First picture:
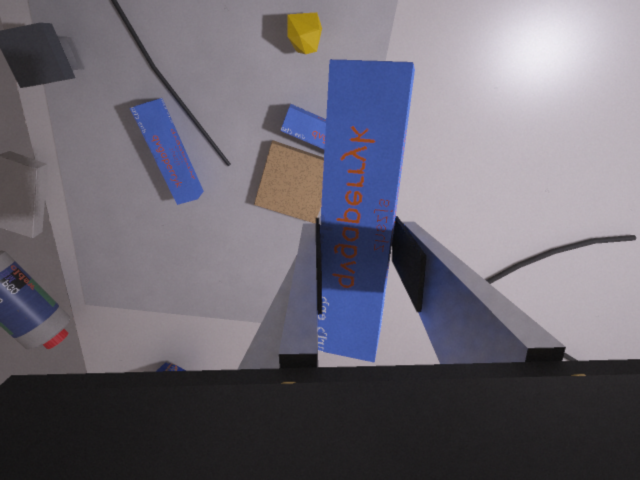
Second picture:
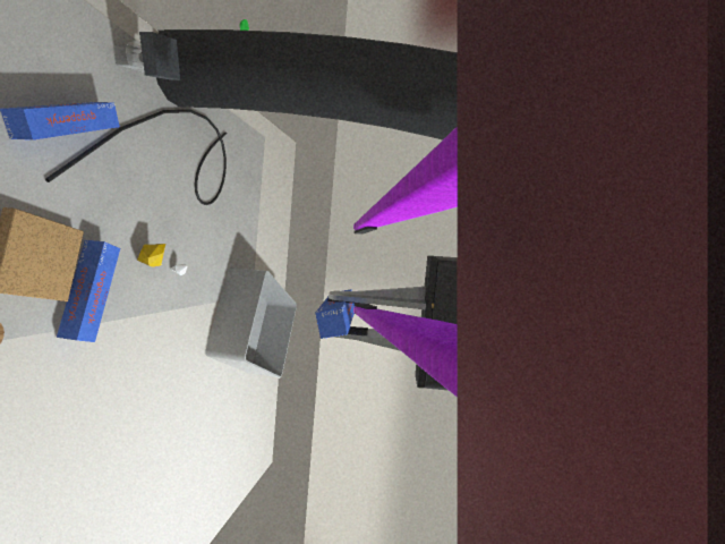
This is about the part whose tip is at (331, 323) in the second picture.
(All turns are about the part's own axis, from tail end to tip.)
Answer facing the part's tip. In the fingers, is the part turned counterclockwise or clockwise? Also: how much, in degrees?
Counterclockwise, 15 deg
